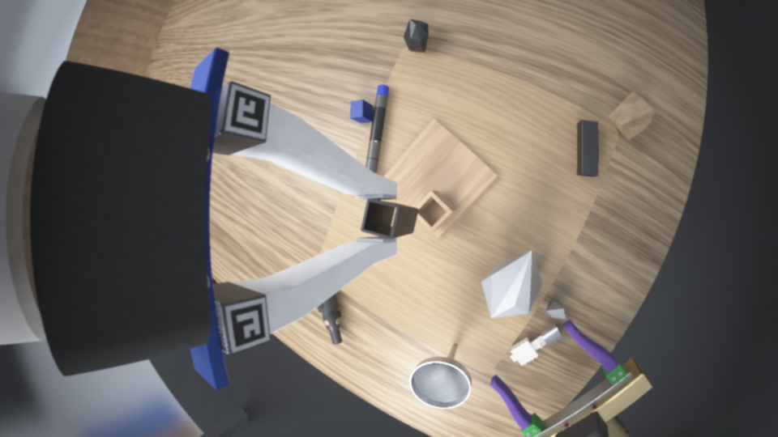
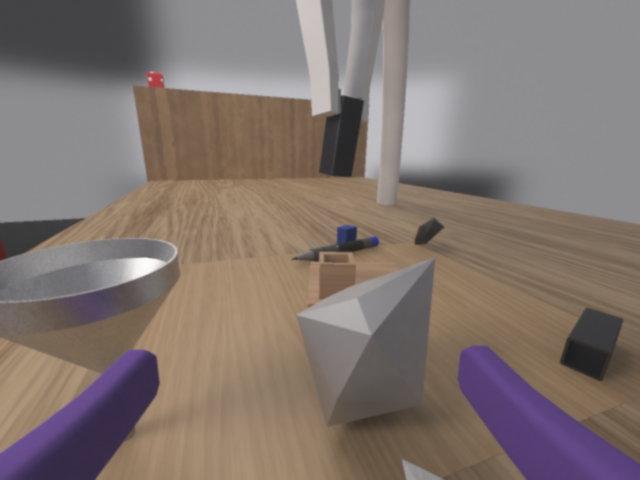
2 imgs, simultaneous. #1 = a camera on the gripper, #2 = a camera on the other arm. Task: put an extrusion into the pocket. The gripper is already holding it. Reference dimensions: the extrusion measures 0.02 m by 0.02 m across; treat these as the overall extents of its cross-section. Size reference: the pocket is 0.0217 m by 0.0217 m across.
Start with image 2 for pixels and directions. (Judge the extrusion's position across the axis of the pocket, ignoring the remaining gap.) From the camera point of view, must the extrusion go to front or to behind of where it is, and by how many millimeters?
To front, 2.5 mm
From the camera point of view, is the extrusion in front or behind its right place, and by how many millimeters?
Behind, 2.5 mm
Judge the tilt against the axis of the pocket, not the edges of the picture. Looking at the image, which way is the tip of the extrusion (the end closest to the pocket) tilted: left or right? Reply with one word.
left
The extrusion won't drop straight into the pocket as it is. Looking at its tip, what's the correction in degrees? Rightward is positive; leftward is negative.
+7°
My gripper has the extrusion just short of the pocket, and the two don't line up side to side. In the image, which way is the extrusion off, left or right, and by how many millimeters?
Left, 3.9 mm
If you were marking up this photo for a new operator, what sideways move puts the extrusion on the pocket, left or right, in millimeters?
Right, 3.9 mm
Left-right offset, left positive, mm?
3.9 mm
